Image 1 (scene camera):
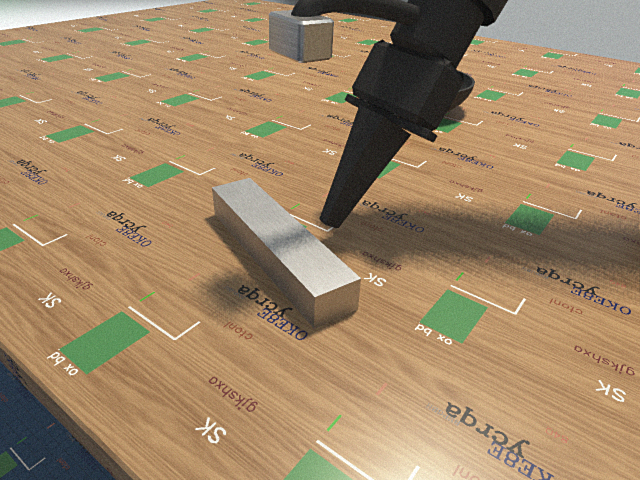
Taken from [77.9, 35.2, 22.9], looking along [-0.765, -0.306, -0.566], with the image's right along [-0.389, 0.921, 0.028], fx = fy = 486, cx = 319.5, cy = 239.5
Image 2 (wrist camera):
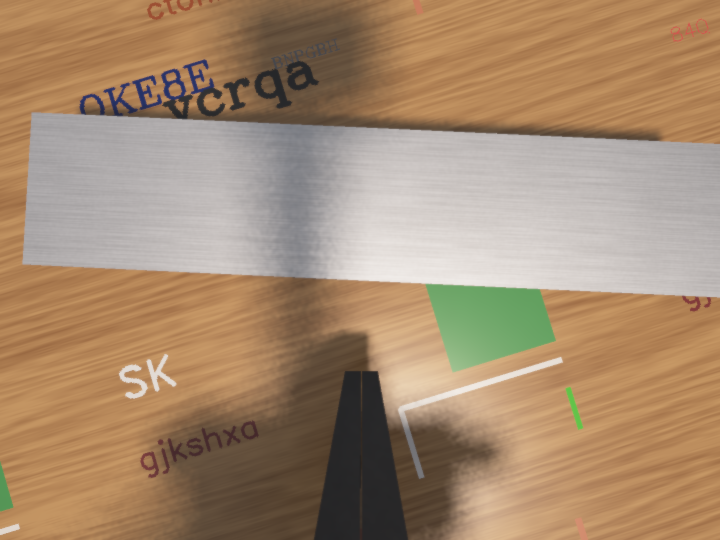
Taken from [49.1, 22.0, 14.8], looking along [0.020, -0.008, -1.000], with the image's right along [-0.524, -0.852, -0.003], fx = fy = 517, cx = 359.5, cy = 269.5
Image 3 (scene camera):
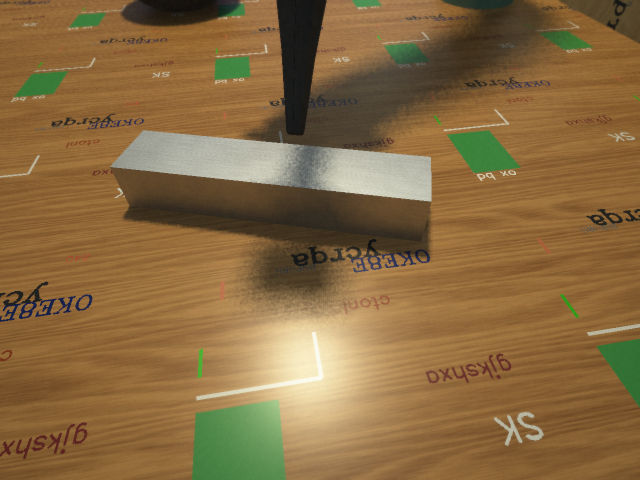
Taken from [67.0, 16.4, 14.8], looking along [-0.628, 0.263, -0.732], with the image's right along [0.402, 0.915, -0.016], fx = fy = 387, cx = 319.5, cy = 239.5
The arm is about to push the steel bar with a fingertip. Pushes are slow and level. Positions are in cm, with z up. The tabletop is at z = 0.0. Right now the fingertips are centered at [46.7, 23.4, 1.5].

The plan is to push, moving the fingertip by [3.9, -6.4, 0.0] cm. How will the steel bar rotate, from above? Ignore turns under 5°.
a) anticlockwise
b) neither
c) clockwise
a

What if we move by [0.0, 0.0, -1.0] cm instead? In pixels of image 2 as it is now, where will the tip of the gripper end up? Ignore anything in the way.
[361, 383]

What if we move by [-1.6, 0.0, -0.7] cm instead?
[392, 437]

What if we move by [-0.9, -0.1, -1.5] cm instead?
[379, 406]

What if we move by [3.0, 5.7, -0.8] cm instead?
[124, 400]
